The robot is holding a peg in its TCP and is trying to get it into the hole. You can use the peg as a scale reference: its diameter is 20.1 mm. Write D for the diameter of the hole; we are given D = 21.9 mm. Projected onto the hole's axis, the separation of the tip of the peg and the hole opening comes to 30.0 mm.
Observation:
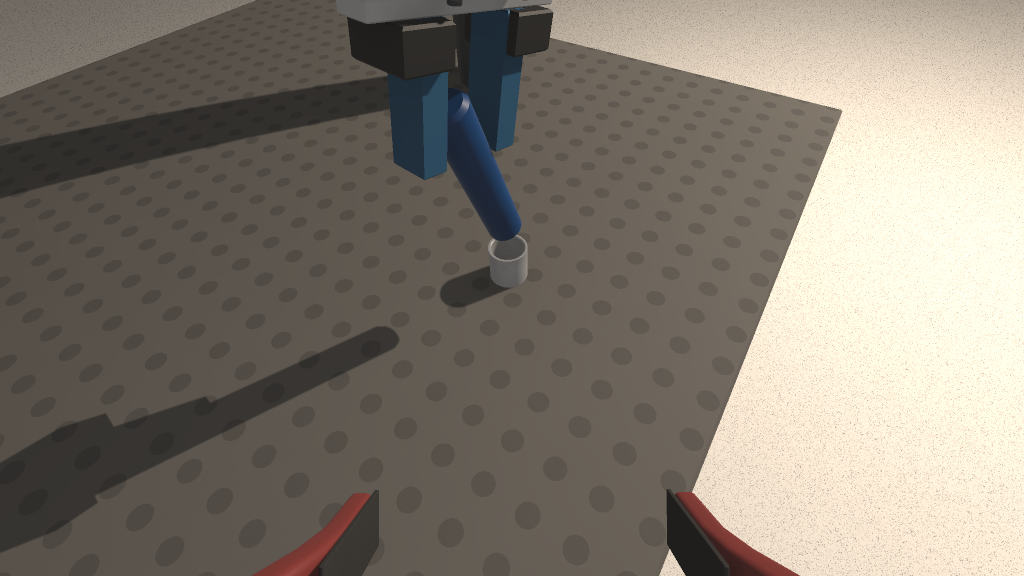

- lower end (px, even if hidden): (505, 227)
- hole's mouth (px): (507, 247)
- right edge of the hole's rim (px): (524, 246)
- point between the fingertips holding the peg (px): (457, 154)
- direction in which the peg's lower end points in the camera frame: [0.24, 0.38, 0.89]
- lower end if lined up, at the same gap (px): (506, 211)
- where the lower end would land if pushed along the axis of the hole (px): (507, 262)

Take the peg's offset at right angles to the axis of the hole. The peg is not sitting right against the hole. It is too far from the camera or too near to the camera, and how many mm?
Too near to the camera, by 13.5 mm.

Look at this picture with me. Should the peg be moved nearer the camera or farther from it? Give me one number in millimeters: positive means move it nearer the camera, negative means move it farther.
-13.5 mm

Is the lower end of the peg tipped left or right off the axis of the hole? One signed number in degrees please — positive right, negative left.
13.0

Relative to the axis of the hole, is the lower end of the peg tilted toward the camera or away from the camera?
away

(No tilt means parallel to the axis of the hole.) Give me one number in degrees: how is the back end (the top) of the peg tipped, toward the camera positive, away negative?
+15.8°
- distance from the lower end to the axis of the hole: 13.5 mm
